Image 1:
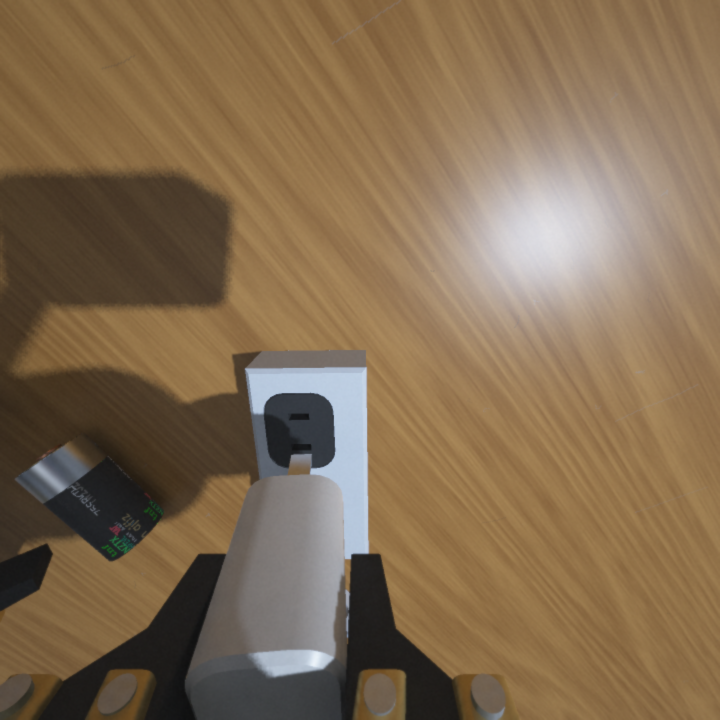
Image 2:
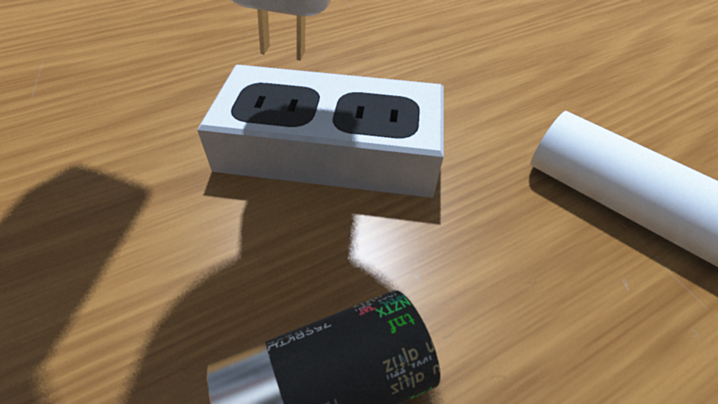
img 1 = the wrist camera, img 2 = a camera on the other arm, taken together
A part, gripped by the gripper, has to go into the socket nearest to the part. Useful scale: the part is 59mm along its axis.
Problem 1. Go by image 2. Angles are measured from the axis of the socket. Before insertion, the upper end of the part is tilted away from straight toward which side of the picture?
Right
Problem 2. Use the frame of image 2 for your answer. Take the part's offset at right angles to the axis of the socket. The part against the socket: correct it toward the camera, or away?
toward the camera
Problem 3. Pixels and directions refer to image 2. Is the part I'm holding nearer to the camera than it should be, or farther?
It's farther than it should be.
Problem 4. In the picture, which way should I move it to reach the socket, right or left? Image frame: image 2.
left
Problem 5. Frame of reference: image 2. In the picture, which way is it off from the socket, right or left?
right
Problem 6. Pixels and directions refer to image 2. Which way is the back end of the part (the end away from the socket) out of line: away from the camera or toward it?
Away from the camera
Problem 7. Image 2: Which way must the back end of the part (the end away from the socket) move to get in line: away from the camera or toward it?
Toward it
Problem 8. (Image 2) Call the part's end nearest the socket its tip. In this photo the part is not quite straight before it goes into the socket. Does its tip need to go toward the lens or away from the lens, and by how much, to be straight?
Away from the lens, 3°
